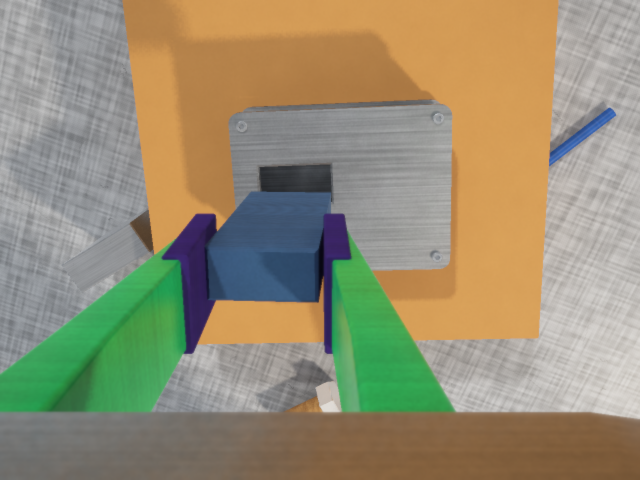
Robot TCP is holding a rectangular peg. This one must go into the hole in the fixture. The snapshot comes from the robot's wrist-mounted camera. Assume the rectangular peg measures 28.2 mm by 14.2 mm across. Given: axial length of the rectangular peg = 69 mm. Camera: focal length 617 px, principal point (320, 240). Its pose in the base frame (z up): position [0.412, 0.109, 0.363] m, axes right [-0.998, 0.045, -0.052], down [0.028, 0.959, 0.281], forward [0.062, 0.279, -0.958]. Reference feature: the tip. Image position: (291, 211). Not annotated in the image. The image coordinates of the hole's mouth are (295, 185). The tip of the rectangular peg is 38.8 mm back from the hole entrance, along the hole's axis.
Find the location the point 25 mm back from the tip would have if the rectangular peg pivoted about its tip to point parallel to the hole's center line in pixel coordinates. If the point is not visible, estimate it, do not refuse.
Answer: (283, 229)
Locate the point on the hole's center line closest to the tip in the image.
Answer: (285, 206)
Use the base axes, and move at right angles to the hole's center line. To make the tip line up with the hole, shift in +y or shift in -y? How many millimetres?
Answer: 1.8 mm -y
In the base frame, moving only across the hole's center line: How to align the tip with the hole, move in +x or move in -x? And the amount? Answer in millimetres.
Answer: 2.1 mm +x
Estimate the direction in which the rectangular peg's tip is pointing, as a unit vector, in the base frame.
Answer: [-0.01, 0.01, -1.00]
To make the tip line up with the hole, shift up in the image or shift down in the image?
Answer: up
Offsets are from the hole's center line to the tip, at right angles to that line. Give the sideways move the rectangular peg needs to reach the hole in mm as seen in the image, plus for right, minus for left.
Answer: -2.2 mm
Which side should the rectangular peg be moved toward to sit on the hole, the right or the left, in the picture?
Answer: left
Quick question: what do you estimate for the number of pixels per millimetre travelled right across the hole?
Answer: 2.4
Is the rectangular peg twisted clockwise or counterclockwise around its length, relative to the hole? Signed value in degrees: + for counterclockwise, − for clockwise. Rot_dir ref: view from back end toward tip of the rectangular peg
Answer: -3
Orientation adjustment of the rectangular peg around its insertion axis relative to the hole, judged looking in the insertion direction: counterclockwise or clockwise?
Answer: counterclockwise
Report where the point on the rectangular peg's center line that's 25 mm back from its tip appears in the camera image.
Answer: (282, 229)
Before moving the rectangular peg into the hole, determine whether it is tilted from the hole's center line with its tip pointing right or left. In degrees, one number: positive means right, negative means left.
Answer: 1
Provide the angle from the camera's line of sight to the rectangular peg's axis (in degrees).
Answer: 15
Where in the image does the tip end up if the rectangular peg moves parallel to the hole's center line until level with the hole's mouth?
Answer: (300, 189)
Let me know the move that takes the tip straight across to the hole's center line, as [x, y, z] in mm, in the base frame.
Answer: [2.1, -1.8, 0.0]
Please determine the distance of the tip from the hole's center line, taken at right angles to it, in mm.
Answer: 2.8
